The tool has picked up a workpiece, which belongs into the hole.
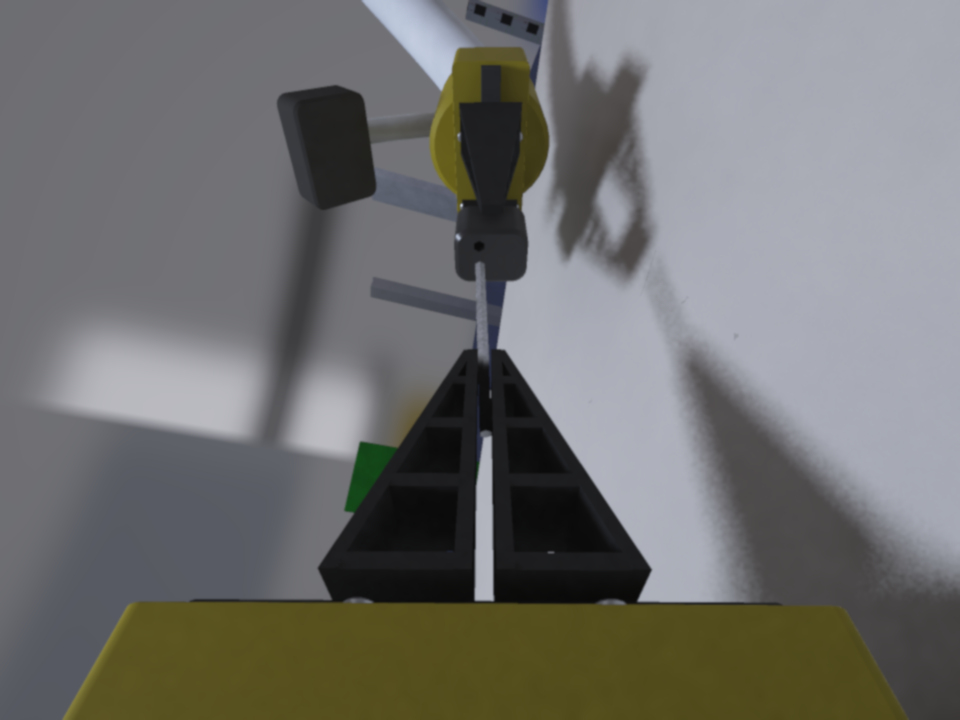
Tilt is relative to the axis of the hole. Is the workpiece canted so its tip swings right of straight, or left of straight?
Left

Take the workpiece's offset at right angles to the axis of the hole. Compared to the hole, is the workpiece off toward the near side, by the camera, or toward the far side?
Toward the far side, 1 mm.

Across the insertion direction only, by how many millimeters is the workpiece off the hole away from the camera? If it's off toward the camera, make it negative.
+1 mm

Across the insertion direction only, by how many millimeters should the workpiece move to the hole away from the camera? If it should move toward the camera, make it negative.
-1 mm

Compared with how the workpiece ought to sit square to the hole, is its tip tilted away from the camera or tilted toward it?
Toward it

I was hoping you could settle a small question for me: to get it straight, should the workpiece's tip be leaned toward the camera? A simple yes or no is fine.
No
